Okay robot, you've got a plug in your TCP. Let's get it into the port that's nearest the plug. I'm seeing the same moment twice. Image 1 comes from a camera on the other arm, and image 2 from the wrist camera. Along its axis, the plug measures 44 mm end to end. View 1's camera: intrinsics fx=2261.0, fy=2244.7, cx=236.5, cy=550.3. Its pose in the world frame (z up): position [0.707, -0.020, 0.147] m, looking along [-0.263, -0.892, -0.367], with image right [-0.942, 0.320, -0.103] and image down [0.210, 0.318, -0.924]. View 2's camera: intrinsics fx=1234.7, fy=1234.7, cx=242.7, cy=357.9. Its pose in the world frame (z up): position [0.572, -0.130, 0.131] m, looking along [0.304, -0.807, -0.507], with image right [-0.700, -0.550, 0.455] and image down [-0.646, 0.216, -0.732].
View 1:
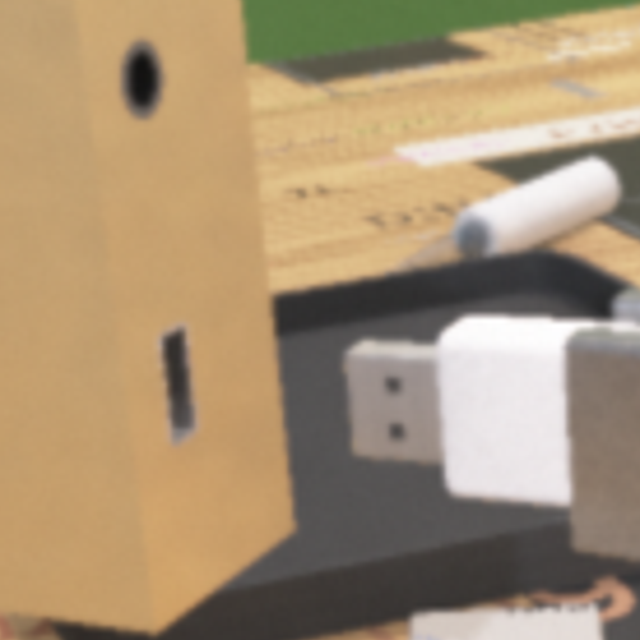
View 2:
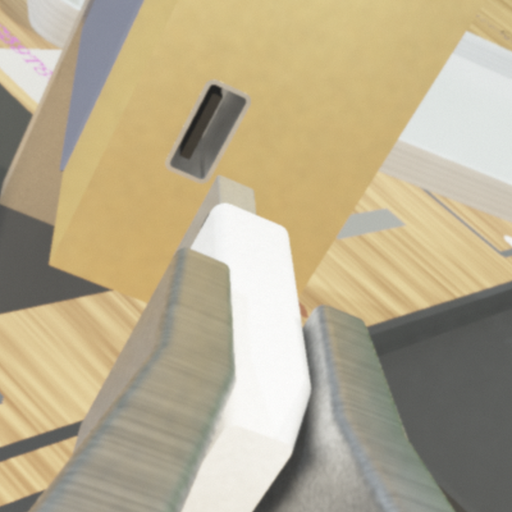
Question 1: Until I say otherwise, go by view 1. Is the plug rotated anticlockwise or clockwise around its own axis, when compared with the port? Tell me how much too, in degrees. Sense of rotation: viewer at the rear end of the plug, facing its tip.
0°
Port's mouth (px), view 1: (178, 384)
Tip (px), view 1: (357, 398)
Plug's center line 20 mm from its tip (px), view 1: (526, 411)
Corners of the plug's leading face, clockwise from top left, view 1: (343, 352), (362, 340), (371, 442), (353, 456)
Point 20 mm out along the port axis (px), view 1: (332, 396)
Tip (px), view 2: (212, 224)
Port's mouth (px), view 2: (207, 132)
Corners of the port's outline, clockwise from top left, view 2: (211, 82), (248, 99), (203, 180), (168, 165)
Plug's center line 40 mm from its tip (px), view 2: (224, 458)
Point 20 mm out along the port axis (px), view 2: (211, 210)
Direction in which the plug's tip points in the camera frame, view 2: [-0.05, -0.59, 0.81]
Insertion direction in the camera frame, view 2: [-0.05, -0.59, 0.81]
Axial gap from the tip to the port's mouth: 23.2 mm
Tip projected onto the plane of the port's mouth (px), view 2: (207, 133)
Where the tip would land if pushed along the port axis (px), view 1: (178, 384)
